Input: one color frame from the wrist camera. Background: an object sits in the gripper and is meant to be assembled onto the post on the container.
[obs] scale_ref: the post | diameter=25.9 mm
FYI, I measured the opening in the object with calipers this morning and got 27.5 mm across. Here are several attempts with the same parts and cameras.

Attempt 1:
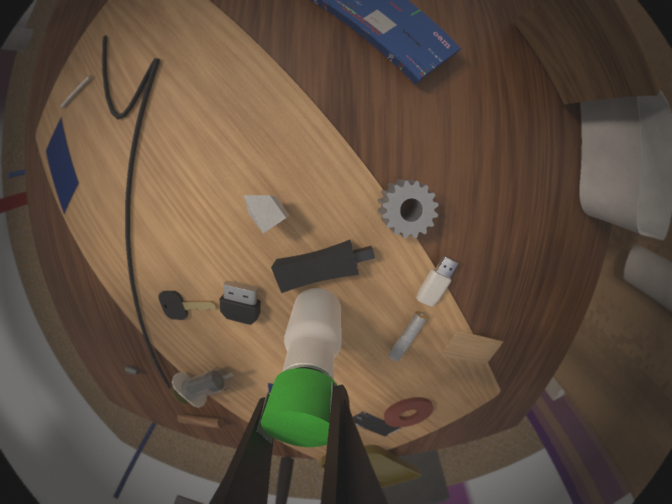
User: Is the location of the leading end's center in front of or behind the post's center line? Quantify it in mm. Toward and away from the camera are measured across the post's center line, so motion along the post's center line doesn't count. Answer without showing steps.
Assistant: 0 mm
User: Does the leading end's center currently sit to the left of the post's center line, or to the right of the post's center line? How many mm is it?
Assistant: 0 mm

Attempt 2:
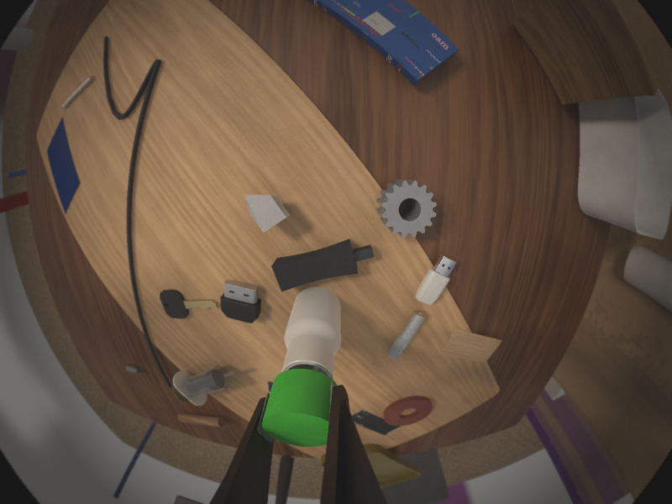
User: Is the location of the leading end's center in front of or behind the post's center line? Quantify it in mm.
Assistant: 0 mm
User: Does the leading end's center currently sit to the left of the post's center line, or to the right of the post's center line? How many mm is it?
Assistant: 0 mm

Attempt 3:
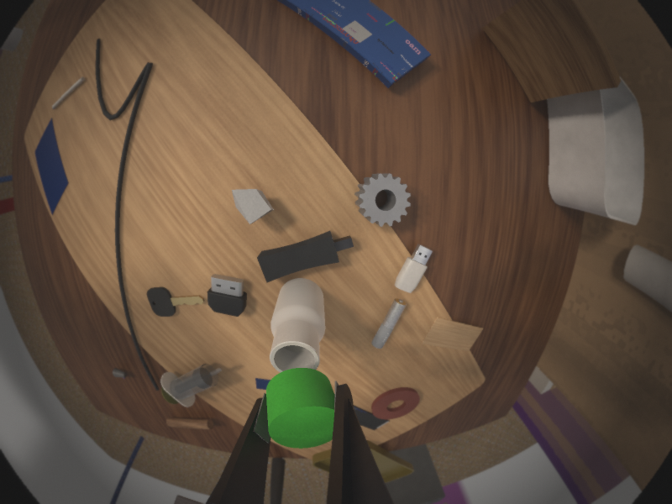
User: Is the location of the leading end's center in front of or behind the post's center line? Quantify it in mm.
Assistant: 6 mm behind
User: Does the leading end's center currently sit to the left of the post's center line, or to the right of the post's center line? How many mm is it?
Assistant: 3 mm right

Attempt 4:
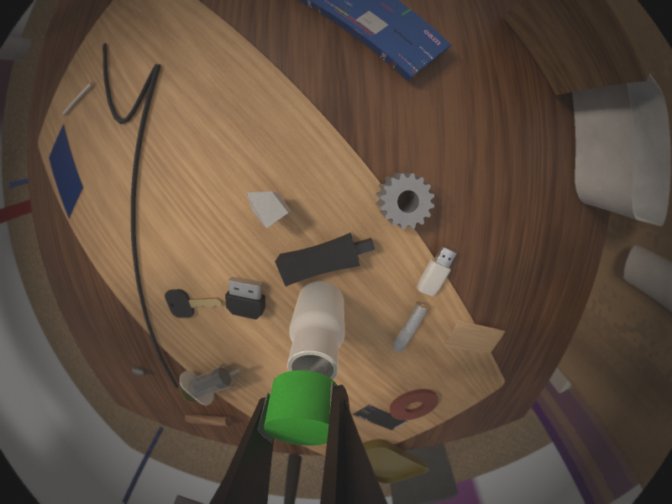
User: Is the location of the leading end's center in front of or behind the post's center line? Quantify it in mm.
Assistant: 2 mm behind
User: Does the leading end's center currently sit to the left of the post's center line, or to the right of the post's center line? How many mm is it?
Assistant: 2 mm left

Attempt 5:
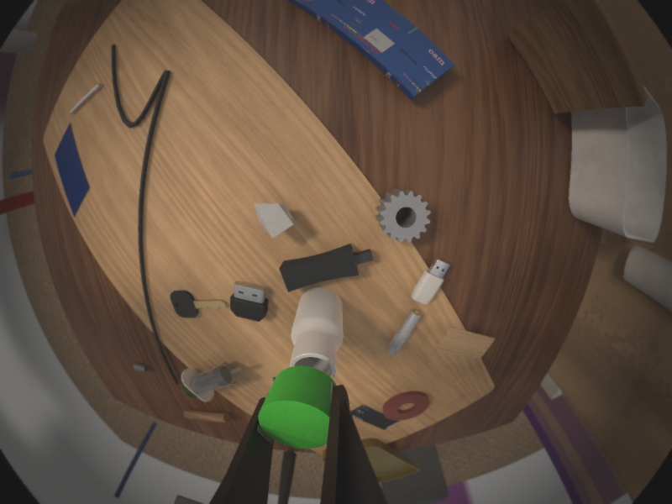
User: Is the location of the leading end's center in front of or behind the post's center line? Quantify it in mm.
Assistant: 6 mm in front
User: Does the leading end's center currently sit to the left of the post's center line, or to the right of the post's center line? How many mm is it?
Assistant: 2 mm left

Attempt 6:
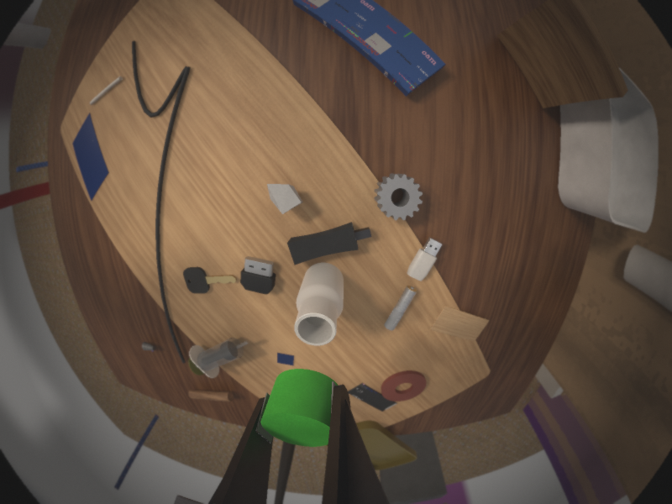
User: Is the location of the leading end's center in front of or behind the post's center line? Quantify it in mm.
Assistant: 2 mm behind
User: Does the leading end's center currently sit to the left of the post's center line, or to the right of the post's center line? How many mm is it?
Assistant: 1 mm right

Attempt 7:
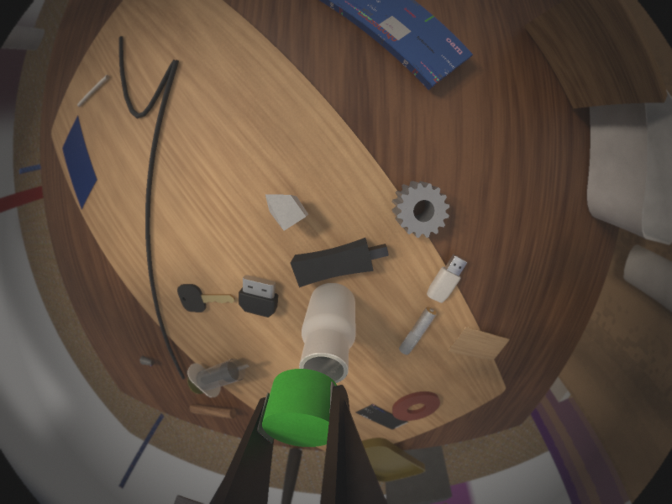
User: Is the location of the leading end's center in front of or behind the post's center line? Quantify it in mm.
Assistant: 1 mm in front
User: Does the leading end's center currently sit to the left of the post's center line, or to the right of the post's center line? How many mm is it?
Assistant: 7 mm left

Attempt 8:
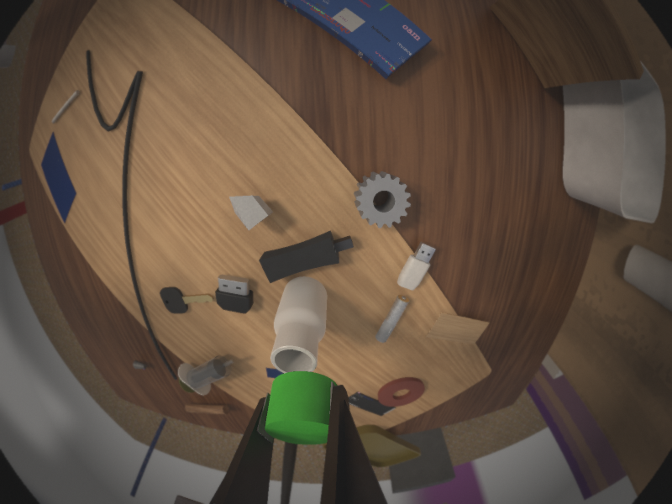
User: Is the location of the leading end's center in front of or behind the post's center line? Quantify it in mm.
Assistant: 6 mm in front
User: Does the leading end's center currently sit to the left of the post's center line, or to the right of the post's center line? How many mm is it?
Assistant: 8 mm right
